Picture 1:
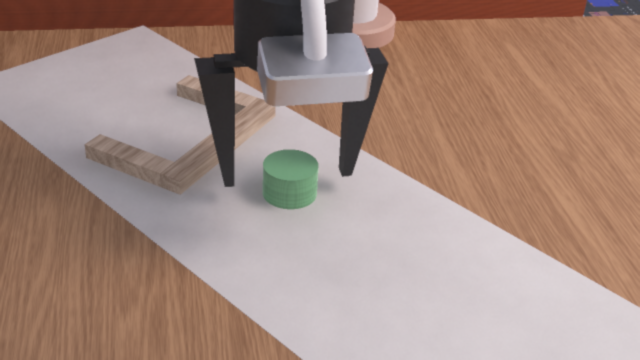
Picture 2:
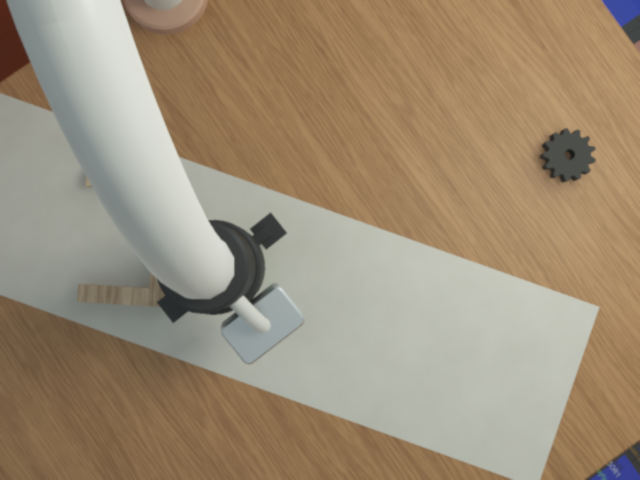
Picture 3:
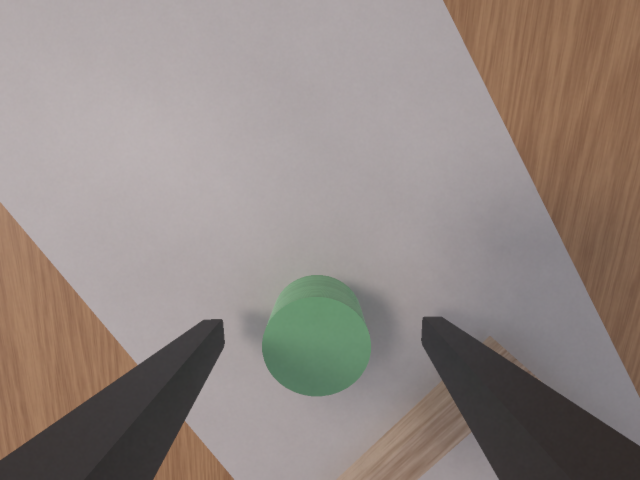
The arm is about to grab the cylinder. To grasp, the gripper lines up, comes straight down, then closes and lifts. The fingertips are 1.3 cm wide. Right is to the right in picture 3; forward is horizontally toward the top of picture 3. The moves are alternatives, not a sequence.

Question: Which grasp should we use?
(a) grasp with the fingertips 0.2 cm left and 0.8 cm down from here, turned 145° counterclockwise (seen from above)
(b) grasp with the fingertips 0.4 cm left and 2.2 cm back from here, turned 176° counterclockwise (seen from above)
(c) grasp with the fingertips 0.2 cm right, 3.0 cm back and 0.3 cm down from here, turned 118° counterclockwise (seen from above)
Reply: (a)

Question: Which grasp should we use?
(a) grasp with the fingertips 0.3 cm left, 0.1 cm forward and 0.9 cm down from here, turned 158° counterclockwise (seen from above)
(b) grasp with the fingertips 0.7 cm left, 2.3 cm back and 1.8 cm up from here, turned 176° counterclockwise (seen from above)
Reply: (a)

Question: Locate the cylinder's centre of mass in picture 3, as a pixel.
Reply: [316, 331]

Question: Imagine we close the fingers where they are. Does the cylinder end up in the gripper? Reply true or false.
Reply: true

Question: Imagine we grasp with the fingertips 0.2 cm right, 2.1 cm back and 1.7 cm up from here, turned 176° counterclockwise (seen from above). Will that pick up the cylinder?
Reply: No

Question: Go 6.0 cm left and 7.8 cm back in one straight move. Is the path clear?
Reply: Yes
